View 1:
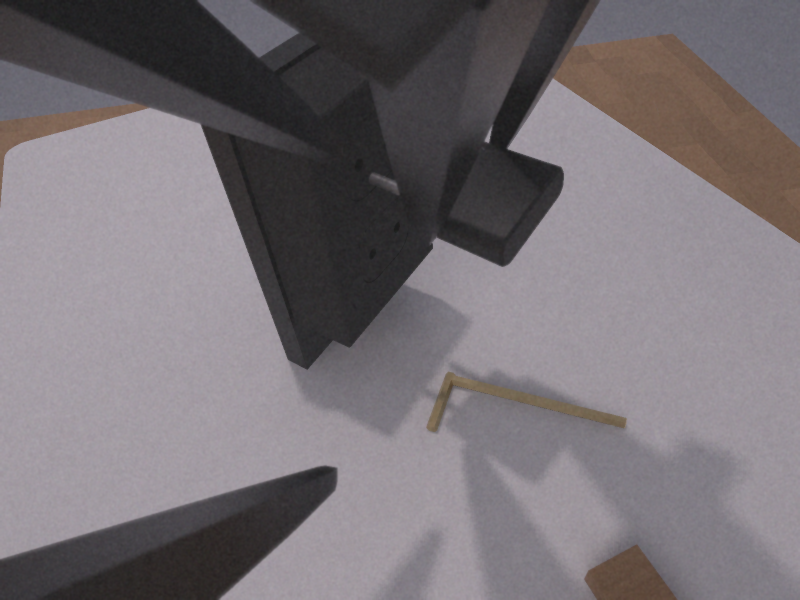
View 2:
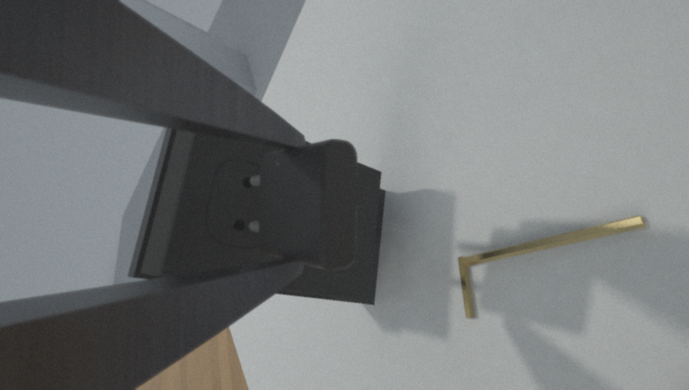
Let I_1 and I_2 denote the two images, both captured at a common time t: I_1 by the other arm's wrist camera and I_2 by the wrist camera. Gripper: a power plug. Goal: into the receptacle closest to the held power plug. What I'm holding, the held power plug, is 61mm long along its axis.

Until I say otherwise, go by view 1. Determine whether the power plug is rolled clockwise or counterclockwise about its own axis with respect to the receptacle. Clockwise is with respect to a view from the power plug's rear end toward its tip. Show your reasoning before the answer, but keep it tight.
Across its tip, its midline runs from x=368, y=181 to x=405, y=139
Matched to the receptacle, that would run from x=366, y=175 to x=406, y=145
So it's rolled about 13° counterclockwise
Final answer: Counterclockwise
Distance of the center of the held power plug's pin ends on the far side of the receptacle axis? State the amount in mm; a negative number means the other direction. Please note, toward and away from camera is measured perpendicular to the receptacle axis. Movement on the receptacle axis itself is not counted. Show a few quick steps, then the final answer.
View 1: tip at x=387, y=160, receptacle at x=373, y=152
View 2: tip at x=253, y=203, receptacle at x=243, y=203
Let g be the gap along the axis, d the offset away from view 1's camera, and s the offset downward in view 1
s ≈ 1.5 mm
In view 1 it looks 5.7 mm out along the axis: 0.85 g + 0.52 d = 5.7
In view 2 it looks 4.0 mm out along the axis: 0.43 g + 0.82 d + 0.38 s = 4.0
Solving: g = 6.1 mm, d = 1.0 mm
Final answer: 1.0
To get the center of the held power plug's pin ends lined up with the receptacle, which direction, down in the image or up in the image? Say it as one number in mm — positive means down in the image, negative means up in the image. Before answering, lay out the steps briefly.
Tip at x=387, y=160, receptacle at x=373, y=152
Gap along the axis ≈ 6.0 mm
Pushed straight in, it lands at x=374, y=156
Its miss has a component of 4.1 px down in the image
Scale that way ≈ 2.77 px/mm
Offset = 4.1 / 2.77 = 1.5 mm
Final answer: -1.5
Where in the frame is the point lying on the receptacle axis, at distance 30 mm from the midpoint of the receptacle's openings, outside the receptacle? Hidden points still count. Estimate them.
x=444, y=172
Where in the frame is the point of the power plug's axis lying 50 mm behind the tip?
x=504, y=205
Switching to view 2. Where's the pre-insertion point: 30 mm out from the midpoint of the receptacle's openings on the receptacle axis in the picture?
x=278, y=195
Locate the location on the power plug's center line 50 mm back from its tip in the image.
x=320, y=204
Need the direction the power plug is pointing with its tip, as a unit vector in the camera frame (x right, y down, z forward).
[-0.61, 0.01, 0.79]
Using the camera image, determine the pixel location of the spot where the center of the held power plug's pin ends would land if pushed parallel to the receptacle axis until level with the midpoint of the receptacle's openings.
x=247, y=204
